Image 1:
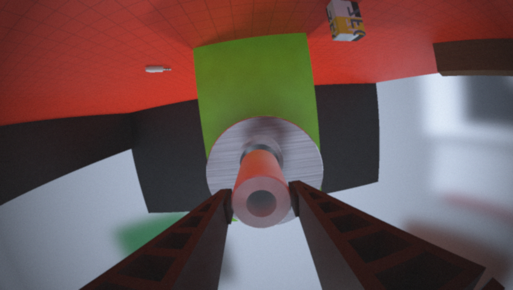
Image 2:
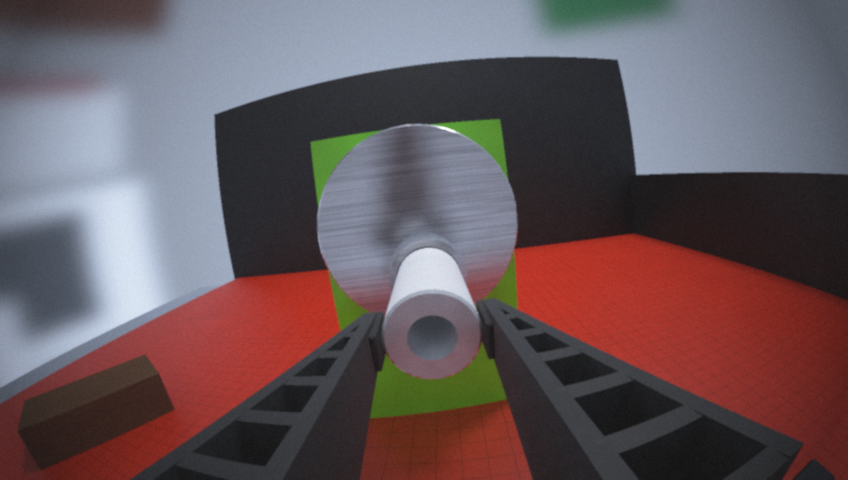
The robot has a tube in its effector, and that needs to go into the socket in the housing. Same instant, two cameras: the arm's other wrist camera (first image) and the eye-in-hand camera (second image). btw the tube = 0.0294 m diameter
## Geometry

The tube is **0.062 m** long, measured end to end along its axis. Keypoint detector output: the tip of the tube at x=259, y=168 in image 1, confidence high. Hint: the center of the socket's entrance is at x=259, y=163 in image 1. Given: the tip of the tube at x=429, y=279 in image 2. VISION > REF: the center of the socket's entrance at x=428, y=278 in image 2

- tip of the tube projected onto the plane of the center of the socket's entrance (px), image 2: x=428, y=275
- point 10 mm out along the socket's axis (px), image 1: x=258, y=166

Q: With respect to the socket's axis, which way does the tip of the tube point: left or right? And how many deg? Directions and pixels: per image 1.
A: left, 2.9°

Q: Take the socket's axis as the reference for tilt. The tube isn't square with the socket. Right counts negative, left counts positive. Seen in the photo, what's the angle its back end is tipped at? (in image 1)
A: -2.9°
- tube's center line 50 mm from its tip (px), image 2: x=431, y=322

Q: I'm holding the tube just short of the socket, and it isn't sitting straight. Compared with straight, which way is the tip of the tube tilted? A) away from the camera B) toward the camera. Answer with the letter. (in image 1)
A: A

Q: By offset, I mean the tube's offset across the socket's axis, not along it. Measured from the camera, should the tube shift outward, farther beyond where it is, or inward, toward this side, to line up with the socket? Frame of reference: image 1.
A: Inward

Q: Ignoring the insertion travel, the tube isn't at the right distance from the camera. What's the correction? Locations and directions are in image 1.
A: Bring it closer to the camera.
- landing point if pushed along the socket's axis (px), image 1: x=259, y=165
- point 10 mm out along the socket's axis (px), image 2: x=430, y=284
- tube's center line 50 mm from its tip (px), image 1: x=260, y=194

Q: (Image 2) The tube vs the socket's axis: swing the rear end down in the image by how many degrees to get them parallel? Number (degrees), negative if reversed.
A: -1.2

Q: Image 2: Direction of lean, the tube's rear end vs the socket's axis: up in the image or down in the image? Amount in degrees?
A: down, 1.2°

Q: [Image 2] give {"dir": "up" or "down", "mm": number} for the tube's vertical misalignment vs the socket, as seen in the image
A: {"dir": "up", "mm": 1.8}

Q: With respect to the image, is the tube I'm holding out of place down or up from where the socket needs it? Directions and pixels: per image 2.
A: up
